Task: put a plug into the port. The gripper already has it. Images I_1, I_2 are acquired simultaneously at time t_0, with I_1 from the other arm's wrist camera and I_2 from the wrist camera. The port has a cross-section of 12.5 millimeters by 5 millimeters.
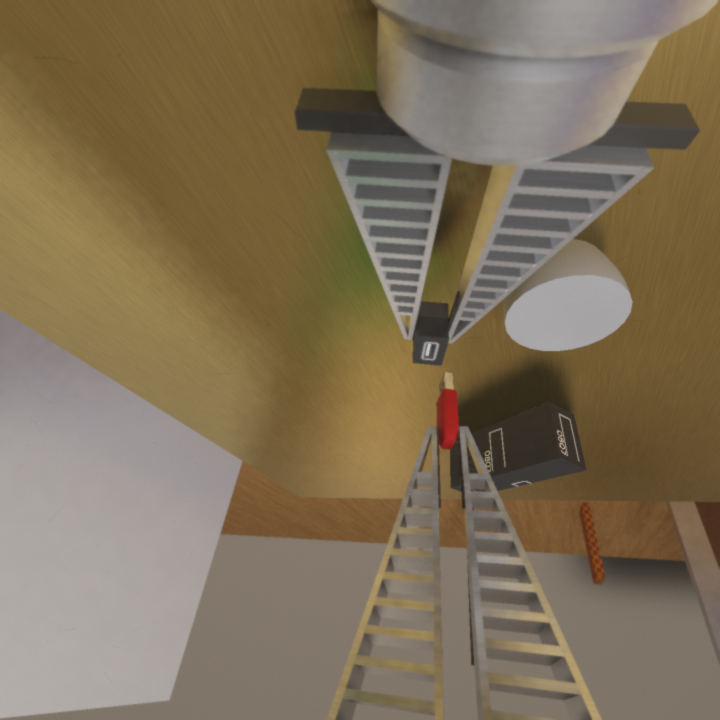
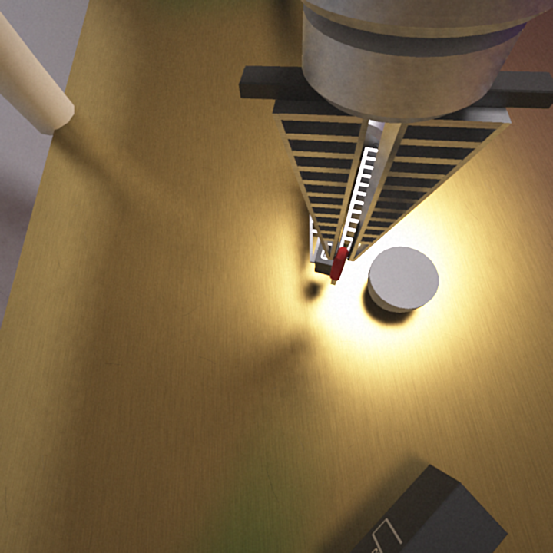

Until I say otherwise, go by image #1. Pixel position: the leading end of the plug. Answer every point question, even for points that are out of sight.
(445, 379)

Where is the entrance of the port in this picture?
(429, 351)

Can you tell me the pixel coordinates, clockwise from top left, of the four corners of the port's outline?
(426, 343), (436, 344), (433, 359), (423, 358)

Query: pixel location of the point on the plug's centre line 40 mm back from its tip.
(447, 444)

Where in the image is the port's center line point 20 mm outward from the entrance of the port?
(429, 384)

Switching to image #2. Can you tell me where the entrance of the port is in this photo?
(327, 251)

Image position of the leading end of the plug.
(335, 278)

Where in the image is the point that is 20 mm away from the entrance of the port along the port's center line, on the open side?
(329, 239)

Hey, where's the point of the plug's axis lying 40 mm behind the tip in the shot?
(342, 253)

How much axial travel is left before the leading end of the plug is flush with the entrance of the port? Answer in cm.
0.06 cm

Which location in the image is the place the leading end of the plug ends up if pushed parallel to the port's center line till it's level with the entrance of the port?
(335, 279)

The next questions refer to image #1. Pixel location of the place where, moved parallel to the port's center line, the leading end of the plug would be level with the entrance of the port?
(445, 378)

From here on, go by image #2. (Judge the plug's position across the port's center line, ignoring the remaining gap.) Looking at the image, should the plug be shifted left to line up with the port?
Yes

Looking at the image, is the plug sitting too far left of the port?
No

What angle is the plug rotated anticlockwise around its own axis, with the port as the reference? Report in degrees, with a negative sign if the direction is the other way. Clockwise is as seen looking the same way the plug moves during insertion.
-5

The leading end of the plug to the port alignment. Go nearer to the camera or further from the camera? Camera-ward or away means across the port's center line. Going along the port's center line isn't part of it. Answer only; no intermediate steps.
further

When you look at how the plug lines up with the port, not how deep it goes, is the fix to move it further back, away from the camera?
Yes

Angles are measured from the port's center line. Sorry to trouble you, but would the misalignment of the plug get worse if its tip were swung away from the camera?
No

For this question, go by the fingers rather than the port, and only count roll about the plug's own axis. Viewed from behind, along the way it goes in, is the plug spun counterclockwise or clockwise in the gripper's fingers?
clockwise

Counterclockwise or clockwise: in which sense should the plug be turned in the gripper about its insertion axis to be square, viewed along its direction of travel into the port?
Counterclockwise
